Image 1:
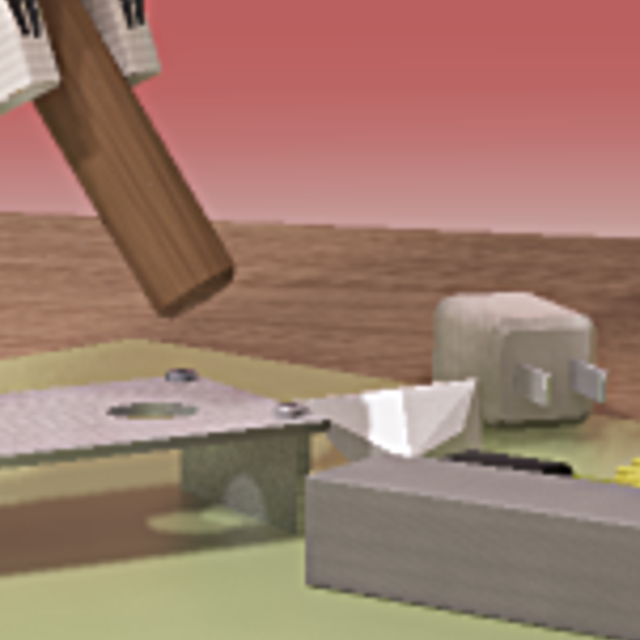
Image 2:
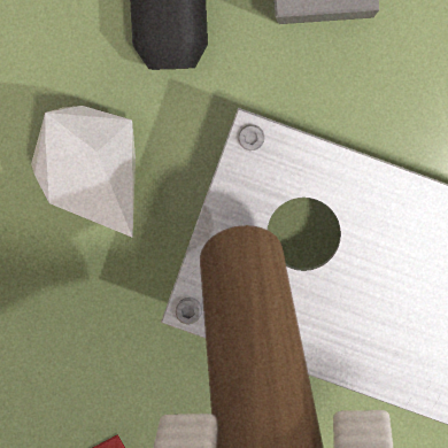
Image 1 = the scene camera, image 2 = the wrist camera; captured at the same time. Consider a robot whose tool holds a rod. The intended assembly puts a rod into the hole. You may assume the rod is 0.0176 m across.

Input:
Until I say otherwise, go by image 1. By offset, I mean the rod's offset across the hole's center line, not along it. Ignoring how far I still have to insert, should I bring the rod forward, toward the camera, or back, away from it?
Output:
I should bring it forward.
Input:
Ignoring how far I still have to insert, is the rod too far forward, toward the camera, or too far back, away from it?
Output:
It's too far back.
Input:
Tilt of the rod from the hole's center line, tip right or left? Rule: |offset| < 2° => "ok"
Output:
Right
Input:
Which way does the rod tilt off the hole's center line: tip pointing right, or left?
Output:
Right
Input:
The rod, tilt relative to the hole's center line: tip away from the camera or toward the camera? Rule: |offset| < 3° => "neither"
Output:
Toward
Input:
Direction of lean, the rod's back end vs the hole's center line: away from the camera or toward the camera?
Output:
Away
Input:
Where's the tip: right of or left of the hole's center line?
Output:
Right
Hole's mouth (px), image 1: x=153, y=410
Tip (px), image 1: x=201, y=299
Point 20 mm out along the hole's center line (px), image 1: x=153, y=304
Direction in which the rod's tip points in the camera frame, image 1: [0.51, 0.86, 0.04]
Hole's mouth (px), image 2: x=303, y=234
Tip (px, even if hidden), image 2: x=240, y=250
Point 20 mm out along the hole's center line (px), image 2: x=302, y=251
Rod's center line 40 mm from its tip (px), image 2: x=263, y=411
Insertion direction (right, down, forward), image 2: [-0.01, -0.06, 1.00]
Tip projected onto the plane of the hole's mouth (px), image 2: x=248, y=233
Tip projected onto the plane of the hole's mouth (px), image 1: x=201, y=401
